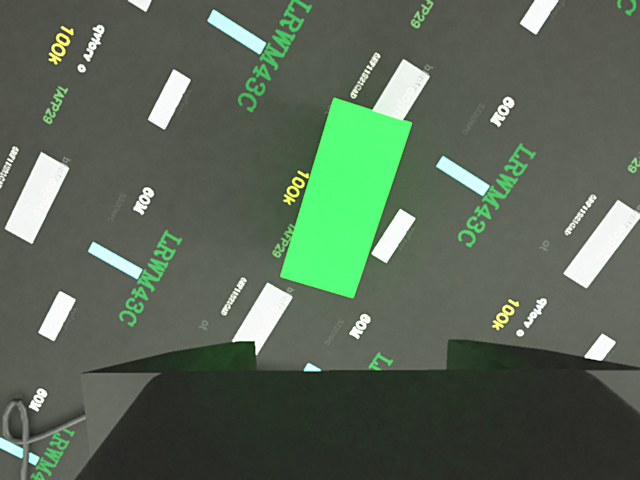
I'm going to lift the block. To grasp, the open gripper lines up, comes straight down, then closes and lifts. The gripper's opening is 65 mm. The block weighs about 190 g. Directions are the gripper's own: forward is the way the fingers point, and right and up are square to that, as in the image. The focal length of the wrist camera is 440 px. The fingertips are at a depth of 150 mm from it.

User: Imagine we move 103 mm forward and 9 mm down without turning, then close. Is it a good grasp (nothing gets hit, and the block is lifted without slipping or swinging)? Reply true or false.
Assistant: false

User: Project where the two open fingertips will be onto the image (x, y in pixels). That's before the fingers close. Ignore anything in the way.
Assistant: (282, 291) and (395, 290)

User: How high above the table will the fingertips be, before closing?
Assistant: 36 mm

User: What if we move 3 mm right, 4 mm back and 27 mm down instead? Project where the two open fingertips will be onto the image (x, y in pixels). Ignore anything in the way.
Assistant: (264, 435) and (453, 434)

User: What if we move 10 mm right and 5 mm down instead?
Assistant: (285, 372) and (474, 371)

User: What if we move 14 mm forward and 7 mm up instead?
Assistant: (262, 324) and (437, 323)

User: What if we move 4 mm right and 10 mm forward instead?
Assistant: (272, 346) and (450, 345)

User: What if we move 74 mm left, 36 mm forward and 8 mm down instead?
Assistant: (96, 338) and (248, 337)

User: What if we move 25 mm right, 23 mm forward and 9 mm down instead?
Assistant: (328, 354) and (492, 353)

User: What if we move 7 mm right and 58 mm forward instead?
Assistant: (289, 302) and (427, 301)
